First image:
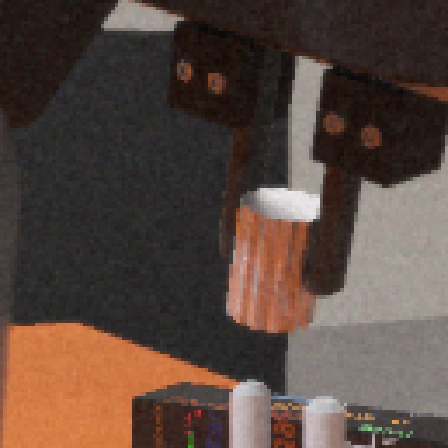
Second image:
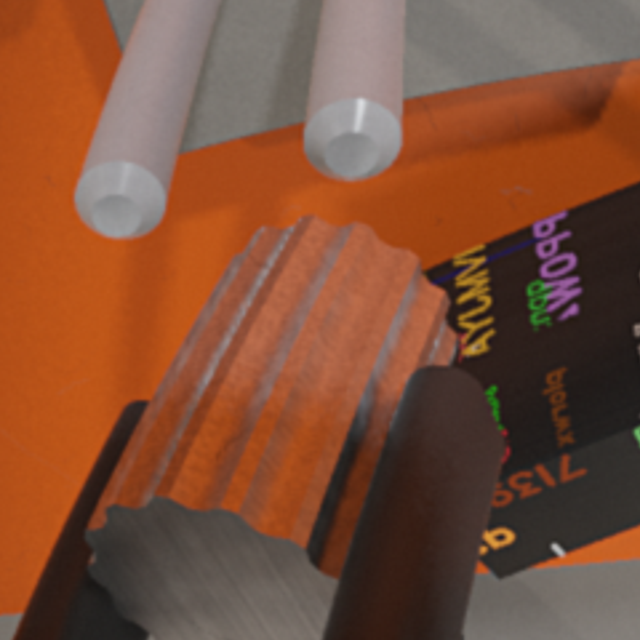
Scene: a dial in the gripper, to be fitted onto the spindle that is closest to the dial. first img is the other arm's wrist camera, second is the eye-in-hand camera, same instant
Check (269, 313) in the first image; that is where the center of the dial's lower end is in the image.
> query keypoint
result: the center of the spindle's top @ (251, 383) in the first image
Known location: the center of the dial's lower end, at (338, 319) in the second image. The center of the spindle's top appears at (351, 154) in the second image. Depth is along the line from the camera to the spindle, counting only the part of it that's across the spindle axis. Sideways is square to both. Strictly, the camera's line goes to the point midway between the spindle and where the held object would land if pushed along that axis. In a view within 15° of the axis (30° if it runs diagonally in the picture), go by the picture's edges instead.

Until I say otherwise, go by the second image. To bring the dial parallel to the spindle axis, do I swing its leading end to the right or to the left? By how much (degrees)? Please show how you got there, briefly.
Leading end at (338, 319)
20 mm back along its center line: (240, 550)
If it were straight, that would be at (345, 566)
The difference has a component of 103.1 px to the left
At about 16.58 px/mm, that's 103.1 / 16.58 = 6.2 mm
Its rear end leans asin(6.2 / 20) = 18° that way, so its leading end points to the right
Final answer: left, 18°
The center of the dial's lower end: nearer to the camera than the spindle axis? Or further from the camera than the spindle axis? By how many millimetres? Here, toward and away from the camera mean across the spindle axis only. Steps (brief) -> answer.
The second image: leading end at (338, 319), spindle at (351, 154)
The first image: leading end at (269, 313), spindle at (251, 383)
Let g be the gap along the axis, d the offset away from the second image's camera, and s the offset to the right in the second image
s ≈ -0.5 mm
In the second image it looks 11.3 mm out along the axis: 0.59 g + 0.81 d = 11.3
In the first image it looks 14.0 mm out along the axis: 0.98 g + 0.1 d + 0.18 s = 14.0
Solving: g = 14.0 mm, d = 3.8 mm
Final answer: further, 3.8 mm
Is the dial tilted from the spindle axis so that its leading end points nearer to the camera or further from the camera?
further
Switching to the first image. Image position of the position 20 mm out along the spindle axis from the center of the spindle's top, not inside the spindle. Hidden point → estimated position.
(252, 284)
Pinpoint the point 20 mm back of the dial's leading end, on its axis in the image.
(282, 221)
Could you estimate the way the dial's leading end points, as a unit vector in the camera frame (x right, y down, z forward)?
[-0.12, 0.90, 0.41]
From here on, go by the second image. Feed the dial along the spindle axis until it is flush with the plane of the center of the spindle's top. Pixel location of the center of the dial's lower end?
(342, 193)
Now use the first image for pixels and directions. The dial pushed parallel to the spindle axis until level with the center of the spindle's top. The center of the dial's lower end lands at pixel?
(268, 382)
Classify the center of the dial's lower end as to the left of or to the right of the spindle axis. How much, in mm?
right, 3.5 mm
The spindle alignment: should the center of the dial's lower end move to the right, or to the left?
left
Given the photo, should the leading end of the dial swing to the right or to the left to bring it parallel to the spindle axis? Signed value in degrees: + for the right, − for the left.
+7
